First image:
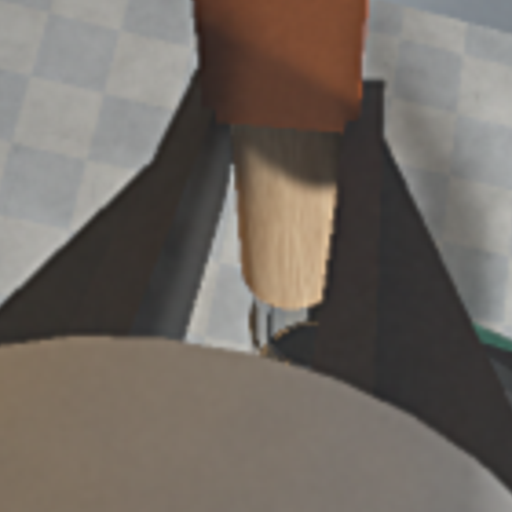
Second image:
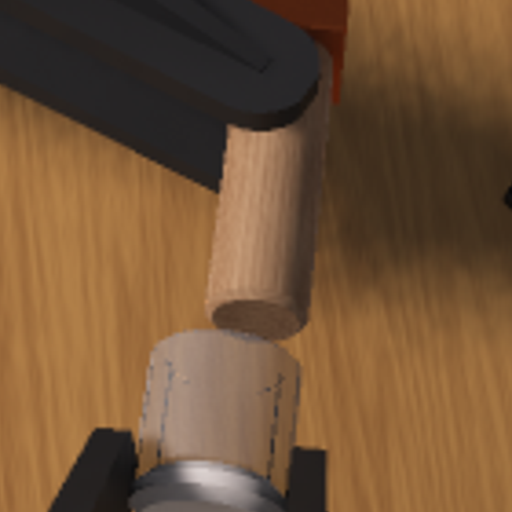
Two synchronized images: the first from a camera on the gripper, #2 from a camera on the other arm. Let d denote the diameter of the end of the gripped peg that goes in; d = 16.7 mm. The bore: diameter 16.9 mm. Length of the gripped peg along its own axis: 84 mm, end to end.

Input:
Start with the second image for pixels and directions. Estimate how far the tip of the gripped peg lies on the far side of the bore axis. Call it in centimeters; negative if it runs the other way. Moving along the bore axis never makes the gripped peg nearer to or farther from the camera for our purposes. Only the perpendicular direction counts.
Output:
0.44
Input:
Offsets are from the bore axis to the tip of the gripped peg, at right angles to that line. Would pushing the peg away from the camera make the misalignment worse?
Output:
Yes
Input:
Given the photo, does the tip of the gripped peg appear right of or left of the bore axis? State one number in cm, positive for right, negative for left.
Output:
0.37
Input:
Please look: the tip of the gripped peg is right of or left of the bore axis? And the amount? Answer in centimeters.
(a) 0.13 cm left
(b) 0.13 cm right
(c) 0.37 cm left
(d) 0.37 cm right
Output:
d
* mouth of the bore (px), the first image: [316, 318]
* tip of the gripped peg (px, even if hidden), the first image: [291, 268]
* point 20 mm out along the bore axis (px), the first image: [317, 257]
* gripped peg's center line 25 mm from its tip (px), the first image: [290, 182]
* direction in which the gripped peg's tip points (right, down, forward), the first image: [-0.03, 0.62, 0.78]
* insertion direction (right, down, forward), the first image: [-0.03, 0.62, 0.78]
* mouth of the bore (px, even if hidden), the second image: [226, 364]
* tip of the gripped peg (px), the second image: [255, 321]
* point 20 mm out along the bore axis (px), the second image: [240, 251]
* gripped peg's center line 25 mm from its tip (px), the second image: [271, 189]
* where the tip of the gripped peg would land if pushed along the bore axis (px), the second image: [248, 380]
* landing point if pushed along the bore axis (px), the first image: [291, 299]
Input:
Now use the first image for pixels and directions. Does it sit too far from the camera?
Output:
Yes.
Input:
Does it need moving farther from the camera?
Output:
No.
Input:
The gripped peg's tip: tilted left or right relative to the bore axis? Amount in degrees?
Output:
0 deg
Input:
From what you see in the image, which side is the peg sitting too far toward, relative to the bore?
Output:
The left
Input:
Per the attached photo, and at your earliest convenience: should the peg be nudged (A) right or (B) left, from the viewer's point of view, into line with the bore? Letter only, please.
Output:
A
